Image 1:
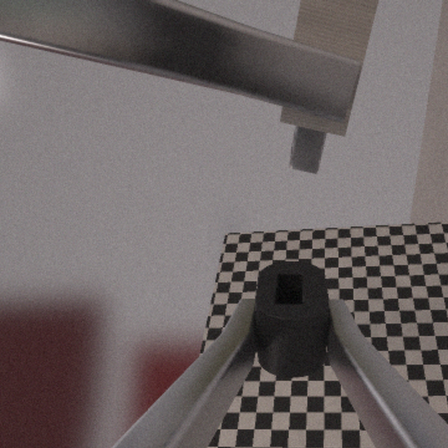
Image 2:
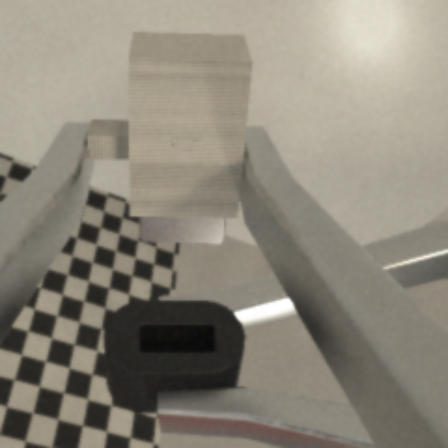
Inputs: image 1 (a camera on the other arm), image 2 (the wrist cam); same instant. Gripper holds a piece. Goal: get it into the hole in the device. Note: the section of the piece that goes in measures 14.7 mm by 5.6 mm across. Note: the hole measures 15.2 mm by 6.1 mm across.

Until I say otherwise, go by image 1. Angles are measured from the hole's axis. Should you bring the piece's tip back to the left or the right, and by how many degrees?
The right, 11°
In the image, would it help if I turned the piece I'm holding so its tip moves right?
Yes
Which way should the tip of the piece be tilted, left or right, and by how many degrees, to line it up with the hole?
Right, 11 degrees
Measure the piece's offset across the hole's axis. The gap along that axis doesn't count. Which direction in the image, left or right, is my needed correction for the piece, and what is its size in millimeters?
Left, 2.7 mm
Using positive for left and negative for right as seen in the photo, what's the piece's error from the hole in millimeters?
-2.7 mm
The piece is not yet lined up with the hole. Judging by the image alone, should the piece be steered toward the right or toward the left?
Toward the left
